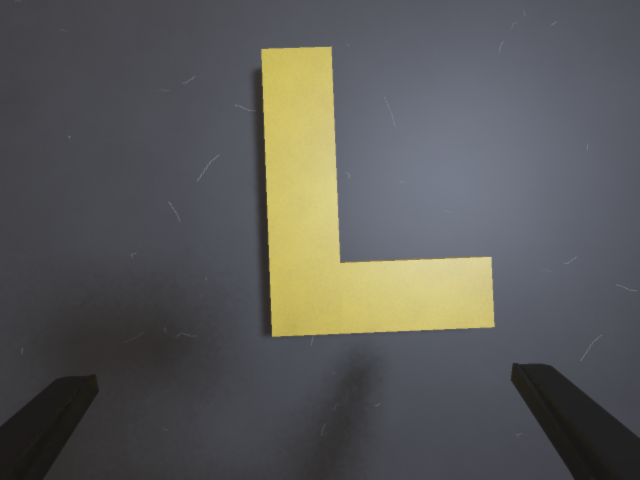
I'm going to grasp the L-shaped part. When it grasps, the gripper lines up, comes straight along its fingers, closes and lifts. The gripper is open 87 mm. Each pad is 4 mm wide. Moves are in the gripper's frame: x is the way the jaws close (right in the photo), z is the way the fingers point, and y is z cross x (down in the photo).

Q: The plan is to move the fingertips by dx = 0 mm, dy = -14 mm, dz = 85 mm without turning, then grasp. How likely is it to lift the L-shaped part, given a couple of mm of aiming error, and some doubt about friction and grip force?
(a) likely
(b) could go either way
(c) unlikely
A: b

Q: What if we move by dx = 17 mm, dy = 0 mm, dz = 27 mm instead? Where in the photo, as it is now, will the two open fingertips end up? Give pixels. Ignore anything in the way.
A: (205, 318) and (536, 310)

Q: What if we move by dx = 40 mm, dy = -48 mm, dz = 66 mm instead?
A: (292, 116) and (577, 110)

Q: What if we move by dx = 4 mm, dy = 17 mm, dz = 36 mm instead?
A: (168, 357) and (470, 349)
